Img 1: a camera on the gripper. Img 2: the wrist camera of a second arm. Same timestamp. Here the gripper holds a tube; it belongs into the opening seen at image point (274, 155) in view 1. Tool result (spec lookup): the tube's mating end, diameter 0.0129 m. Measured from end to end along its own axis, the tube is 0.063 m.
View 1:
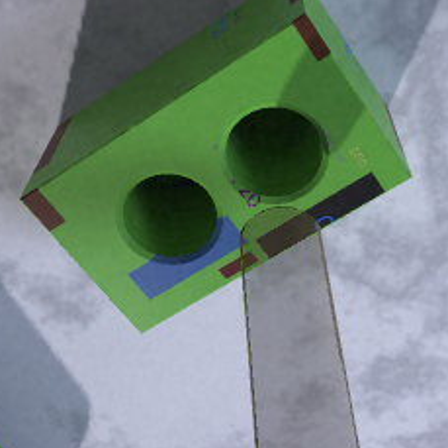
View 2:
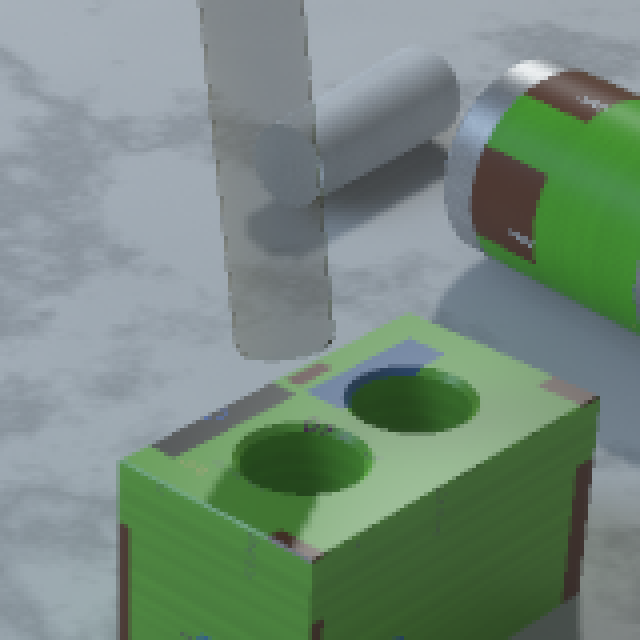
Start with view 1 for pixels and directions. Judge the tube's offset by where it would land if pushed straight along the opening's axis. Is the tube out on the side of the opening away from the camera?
Yes

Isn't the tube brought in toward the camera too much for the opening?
No

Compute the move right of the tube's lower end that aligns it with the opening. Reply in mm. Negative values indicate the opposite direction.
-0.4

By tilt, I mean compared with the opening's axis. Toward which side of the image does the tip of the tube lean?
Left

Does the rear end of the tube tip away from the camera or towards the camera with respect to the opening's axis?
Away

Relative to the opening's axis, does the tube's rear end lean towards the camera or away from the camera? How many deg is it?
14° away
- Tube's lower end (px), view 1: [279, 233]
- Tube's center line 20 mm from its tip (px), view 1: [292, 332]
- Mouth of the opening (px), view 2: [302, 457]
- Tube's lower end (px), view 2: [285, 347]
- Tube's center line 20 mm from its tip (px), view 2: [270, 195]
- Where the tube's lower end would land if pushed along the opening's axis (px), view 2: [282, 427]
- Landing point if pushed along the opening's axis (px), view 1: [278, 199]
